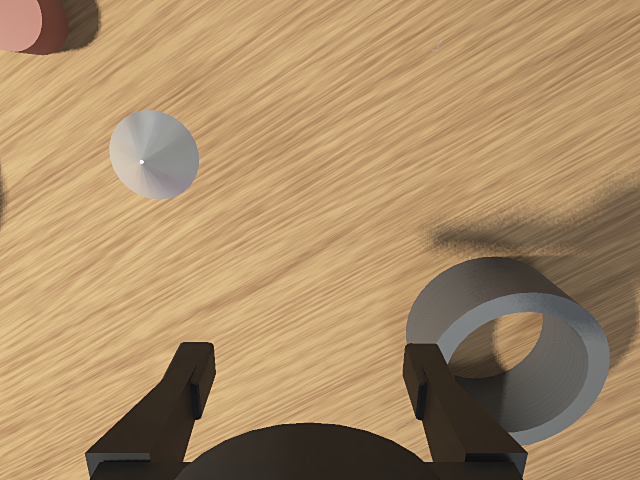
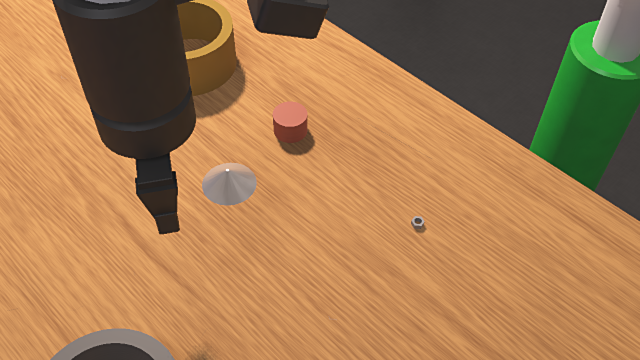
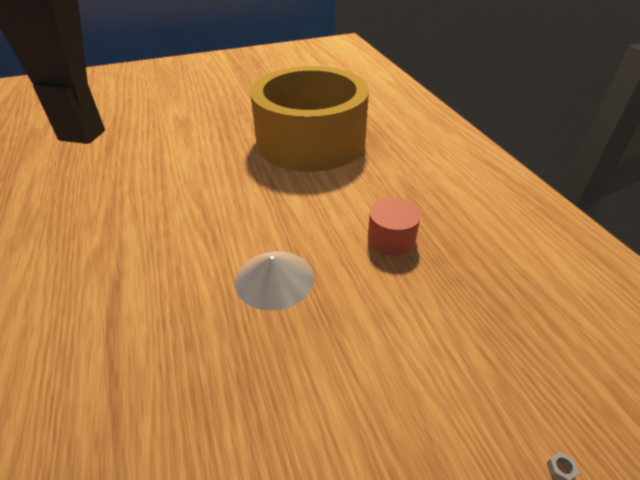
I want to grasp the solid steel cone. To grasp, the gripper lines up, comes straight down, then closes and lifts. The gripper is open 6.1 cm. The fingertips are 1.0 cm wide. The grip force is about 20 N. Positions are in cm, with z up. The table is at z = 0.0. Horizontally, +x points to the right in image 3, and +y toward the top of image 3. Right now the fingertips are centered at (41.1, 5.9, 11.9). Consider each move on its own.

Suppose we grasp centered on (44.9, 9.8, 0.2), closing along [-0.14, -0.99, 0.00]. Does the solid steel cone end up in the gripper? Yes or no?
No

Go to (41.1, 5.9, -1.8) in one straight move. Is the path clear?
No.
